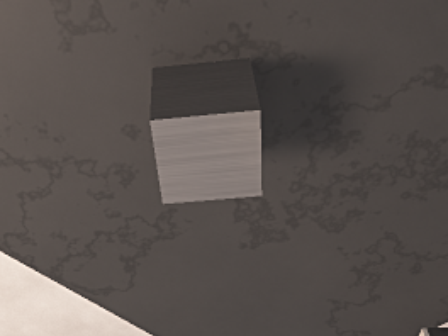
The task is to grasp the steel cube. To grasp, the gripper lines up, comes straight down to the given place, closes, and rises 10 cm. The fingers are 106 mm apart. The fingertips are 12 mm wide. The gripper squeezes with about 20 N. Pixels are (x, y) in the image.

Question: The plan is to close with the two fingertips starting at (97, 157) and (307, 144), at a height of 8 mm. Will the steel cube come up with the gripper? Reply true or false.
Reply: true
